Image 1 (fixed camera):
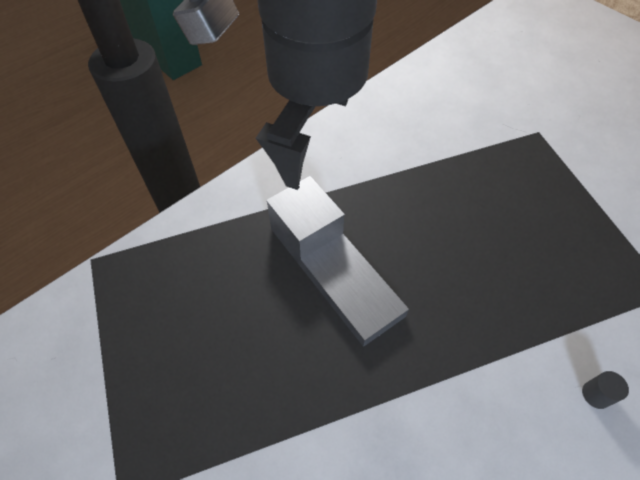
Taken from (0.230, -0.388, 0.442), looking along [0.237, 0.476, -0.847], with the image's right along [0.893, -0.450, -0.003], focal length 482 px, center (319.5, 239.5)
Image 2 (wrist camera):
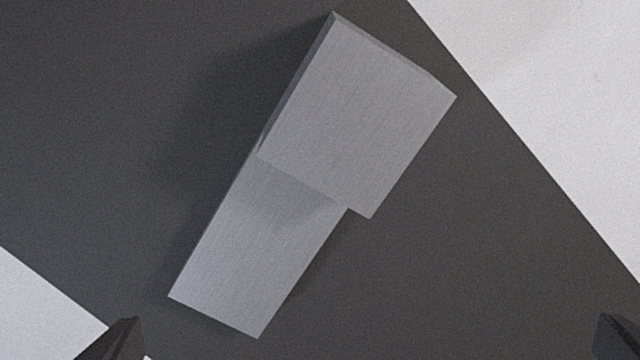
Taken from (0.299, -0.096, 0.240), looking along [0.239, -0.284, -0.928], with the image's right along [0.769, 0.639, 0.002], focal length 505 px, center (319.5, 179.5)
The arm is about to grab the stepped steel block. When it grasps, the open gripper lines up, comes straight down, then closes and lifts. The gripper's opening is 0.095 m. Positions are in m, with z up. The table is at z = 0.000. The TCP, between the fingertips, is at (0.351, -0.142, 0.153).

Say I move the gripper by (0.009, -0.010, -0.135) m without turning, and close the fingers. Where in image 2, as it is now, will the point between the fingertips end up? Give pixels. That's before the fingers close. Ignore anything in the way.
(343, 168)

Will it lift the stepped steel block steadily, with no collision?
No.

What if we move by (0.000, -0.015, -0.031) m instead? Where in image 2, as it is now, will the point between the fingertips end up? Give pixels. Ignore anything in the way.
(322, 294)

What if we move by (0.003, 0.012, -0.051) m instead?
(387, 203)

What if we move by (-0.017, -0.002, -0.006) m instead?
(301, 280)

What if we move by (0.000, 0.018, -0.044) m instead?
(398, 190)
